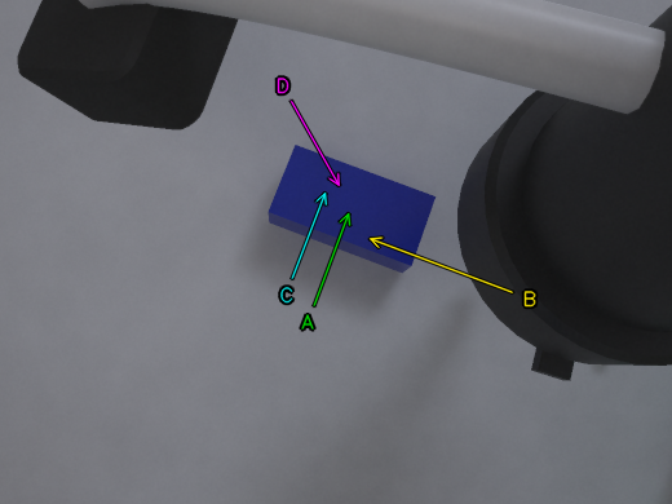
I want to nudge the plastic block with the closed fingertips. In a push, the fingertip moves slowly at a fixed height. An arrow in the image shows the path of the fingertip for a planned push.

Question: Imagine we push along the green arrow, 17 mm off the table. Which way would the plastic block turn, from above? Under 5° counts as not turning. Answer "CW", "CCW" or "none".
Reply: none
